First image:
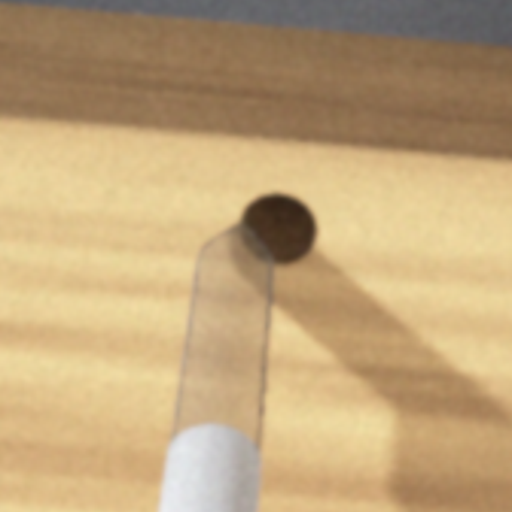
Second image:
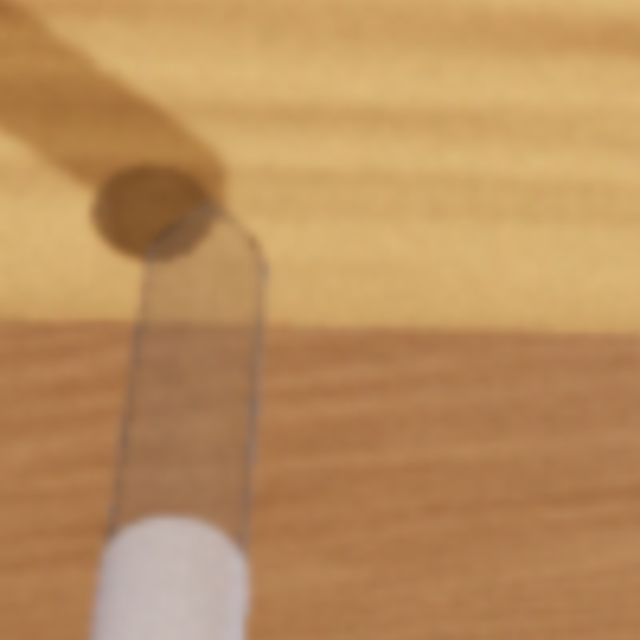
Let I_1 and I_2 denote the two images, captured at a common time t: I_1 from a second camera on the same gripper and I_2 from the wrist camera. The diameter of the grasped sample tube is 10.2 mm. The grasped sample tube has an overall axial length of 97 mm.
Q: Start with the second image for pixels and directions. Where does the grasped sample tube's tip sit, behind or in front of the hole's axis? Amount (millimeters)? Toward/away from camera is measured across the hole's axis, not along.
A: In front, 0.6 mm

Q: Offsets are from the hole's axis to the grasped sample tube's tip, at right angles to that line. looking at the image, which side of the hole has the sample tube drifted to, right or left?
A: right

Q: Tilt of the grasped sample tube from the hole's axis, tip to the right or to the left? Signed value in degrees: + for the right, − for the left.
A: 3

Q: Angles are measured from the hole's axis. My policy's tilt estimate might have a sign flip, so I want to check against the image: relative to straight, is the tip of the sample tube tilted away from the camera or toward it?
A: The tip is tilted away from the camera.
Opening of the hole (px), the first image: [278, 229]
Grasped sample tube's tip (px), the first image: [239, 230]
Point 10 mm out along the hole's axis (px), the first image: [271, 263]
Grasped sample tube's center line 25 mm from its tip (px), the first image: [227, 337]
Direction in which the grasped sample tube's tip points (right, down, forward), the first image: [0.00, -0.64, 0.77]
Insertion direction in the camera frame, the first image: [0.04, -0.56, 0.82]
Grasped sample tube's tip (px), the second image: [213, 212]
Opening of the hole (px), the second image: [152, 214]
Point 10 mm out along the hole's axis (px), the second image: [148, 286]
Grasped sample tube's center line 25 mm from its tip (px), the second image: [194, 380]
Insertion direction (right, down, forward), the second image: [-0.04, -0.72, 0.70]
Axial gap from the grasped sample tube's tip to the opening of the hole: 0.3 mm
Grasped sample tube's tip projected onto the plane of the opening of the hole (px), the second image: [213, 210]
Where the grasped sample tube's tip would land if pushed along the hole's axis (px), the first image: [239, 229]
